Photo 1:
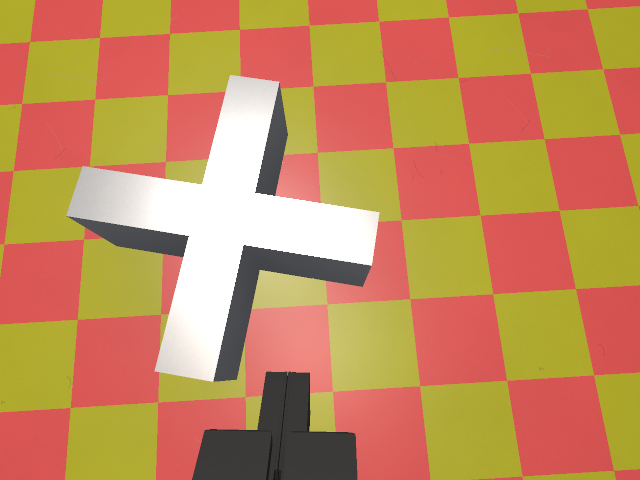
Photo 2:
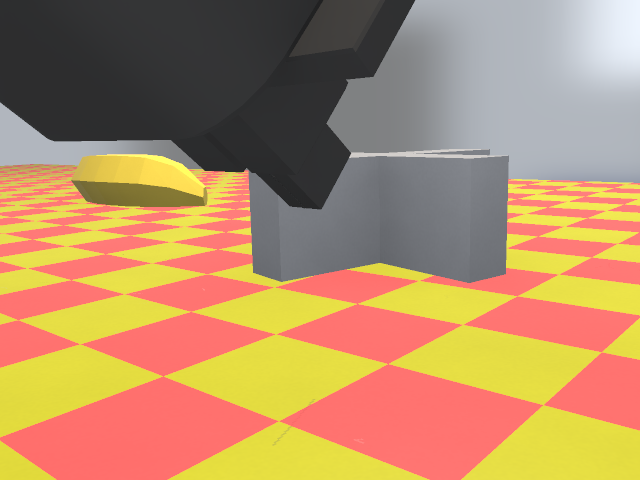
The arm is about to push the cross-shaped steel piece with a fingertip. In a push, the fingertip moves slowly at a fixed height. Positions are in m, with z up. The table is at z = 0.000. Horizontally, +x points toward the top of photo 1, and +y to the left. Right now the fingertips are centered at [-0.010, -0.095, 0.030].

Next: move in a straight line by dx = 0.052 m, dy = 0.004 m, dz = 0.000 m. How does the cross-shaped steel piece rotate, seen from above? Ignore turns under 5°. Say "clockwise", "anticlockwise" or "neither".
anticlockwise

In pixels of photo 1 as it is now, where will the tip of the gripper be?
[278, 212]

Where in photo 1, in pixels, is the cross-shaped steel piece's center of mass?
[233, 231]

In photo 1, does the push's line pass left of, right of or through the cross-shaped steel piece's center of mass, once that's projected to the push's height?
Right of it

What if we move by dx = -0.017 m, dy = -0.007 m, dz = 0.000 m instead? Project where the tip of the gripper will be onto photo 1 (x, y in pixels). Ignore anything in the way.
[314, 460]

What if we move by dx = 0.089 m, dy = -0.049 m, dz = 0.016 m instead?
[457, 73]
